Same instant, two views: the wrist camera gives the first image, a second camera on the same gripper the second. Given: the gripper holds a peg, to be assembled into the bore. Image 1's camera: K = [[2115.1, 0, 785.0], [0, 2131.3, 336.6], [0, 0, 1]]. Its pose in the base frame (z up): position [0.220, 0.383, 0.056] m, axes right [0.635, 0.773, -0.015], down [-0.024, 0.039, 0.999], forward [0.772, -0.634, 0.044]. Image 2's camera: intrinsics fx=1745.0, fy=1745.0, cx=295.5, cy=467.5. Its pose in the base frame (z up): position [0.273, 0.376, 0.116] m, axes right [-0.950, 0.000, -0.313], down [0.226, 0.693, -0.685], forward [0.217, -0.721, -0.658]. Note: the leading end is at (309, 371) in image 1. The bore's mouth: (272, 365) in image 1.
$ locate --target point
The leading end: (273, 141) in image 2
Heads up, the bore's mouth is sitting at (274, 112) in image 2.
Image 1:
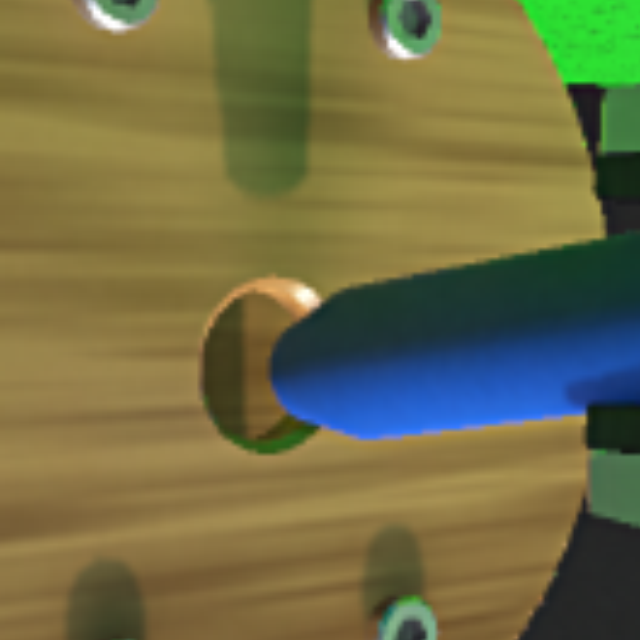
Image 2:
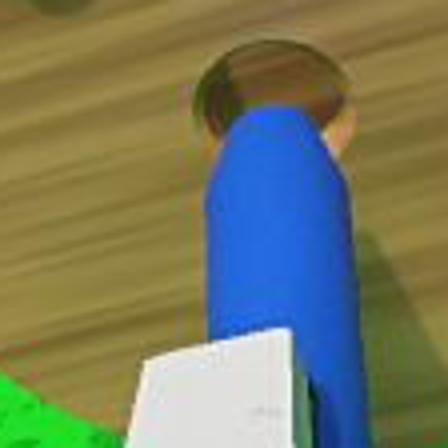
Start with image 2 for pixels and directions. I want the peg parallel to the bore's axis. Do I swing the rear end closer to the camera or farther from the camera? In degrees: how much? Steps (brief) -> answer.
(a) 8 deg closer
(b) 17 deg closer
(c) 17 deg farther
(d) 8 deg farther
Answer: If it were straight, the peg would be seen about 33° from end-on
It's seen about 41° from end-on
Its rear end leans 41 - 33 = 8° farther from the camera, so its leading end points closer to the camera
Final answer: a
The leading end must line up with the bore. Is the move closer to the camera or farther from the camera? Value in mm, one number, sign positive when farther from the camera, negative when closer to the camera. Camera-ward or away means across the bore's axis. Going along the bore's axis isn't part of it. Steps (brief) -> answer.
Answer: Image 2: leading end at (273, 141), bore at (274, 112)
Image 1: leading end at (309, 371), bore at (272, 365)
Let g be the gap along the axis, d the offset away from image 2's camera, and s the offset to the right in image 2
s ≈ 0.0 mm
In image 2 it looks 1.6 mm out along the axis: 0.54 g + 0.84 d = 1.6
In image 1 it looks 0.1 mm across the axis (down is positive): -0.97 d - 0.24 s = 0.1
Solving: g = 3.1 mm, d = -0.1 mm
Final answer: 0.1
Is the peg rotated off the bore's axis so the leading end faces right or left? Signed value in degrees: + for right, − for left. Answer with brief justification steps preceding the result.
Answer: Leading end at (273, 141)
10 mm back along its center line: (280, 266)
If it were straight, that would be at (271, 247)
The difference has a component of 9.3 px right
At about 18.79 px/mm, that's 9.3 / 18.79 = 0.5 mm
Its rear end leans asin(0.5 / 10) = 3° that way, so its leading end points left
Final answer: -3
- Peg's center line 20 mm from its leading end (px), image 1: (572, 330)
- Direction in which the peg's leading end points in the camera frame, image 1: [-0.77, 0.11, 0.63]
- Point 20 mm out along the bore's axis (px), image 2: (271, 330)
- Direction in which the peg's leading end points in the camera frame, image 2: [-0.05, -0.79, 0.62]
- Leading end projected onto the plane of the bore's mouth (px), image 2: (274, 110)
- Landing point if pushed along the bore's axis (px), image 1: (272, 368)
